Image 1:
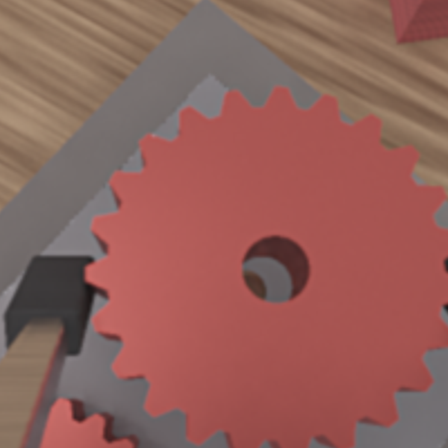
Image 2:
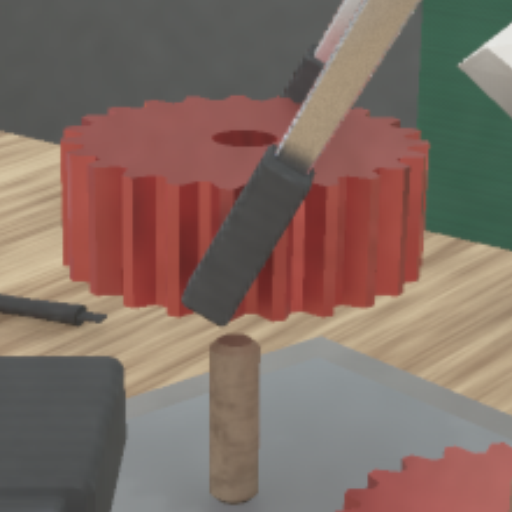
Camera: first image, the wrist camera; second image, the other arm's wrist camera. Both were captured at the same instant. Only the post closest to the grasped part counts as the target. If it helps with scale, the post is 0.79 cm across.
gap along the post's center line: 12.5 mm
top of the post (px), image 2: [235, 340]
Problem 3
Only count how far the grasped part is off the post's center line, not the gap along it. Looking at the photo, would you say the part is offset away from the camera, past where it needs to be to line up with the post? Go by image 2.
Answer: Yes
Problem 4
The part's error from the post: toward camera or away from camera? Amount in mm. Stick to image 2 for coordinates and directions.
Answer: Away from camera, 1.9 mm.
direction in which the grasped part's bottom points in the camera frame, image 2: [-0.02, 0.92, 0.40]
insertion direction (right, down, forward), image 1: [0.02, 0.13, 0.99]
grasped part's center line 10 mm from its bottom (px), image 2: [244, 197]
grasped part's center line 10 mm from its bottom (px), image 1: [268, 278]
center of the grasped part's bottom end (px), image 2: [243, 260]
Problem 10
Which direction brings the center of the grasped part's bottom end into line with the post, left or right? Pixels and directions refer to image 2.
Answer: left
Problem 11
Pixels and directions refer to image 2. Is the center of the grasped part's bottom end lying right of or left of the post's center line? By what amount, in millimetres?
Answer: 1.2 mm right
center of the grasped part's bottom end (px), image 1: [262, 286]
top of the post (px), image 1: [245, 290]
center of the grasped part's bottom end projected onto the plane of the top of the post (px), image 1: [256, 295]
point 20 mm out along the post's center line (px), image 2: [235, 217]
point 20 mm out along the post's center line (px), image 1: [253, 274]
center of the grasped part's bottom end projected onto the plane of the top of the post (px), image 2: [242, 335]
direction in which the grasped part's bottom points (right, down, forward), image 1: [0.00, 0.12, 0.99]
